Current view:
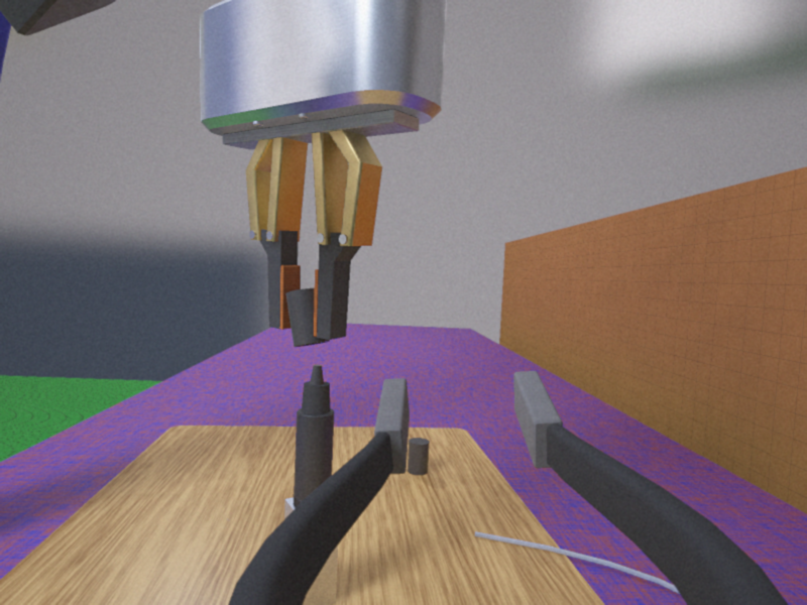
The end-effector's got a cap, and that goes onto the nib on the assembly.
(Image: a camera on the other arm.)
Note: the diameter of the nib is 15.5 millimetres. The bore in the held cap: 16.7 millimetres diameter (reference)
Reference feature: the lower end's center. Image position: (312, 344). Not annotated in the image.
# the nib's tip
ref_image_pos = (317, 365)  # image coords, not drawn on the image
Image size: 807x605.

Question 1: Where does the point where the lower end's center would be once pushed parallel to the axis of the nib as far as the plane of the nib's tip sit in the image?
(311, 365)
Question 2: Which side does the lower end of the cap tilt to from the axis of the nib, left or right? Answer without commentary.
right
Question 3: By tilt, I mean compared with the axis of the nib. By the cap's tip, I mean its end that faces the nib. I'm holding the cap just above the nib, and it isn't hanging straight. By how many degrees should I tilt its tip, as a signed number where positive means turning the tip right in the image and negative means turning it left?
-11°
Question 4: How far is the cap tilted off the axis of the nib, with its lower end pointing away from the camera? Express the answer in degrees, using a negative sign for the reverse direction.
-11
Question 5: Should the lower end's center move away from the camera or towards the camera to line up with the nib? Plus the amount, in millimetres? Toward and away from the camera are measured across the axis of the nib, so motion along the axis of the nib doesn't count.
Hard to tell from this view: somewhere between 9.0 mm towards and 4.0 mm away. I'd look again from closer, or from another side.
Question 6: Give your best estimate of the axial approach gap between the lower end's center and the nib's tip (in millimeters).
11.5 mm
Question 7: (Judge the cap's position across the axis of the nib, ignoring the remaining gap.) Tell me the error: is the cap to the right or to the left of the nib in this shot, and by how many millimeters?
To the left, 3.3 millimeters
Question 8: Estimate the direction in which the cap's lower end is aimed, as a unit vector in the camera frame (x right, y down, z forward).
[0.17, 0.98, -0.10]
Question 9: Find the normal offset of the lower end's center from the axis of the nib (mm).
3.4 mm
